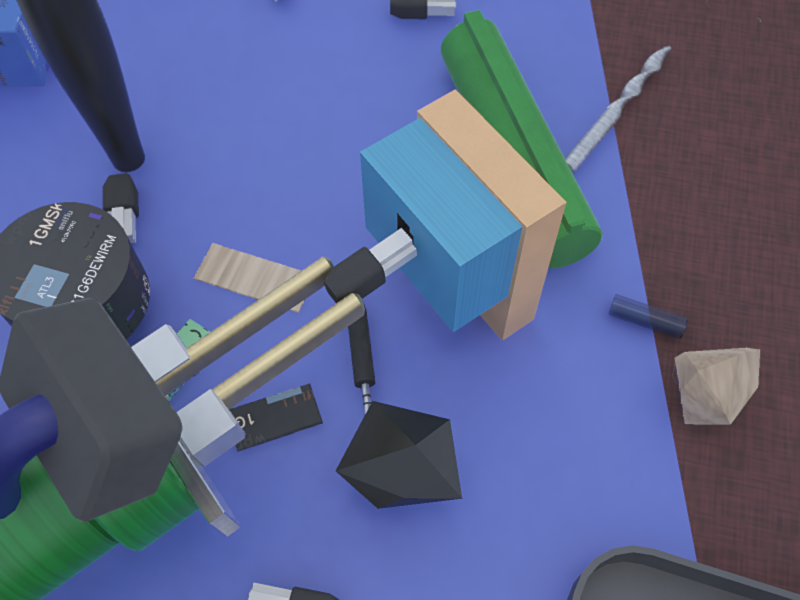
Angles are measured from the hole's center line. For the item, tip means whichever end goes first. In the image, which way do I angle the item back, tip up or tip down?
Tip down

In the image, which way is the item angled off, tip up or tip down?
Tip up

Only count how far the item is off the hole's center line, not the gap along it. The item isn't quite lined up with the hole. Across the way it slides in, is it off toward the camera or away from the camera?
toward

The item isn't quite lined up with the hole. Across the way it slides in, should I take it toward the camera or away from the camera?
away

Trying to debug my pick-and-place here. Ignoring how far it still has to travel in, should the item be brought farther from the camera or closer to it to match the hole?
Farther

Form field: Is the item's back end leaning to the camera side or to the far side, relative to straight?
The back end leans 4° to the far side.

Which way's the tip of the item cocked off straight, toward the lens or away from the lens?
Toward

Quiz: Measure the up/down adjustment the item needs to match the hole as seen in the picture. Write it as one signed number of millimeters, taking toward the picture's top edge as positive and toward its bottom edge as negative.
+4.8 mm
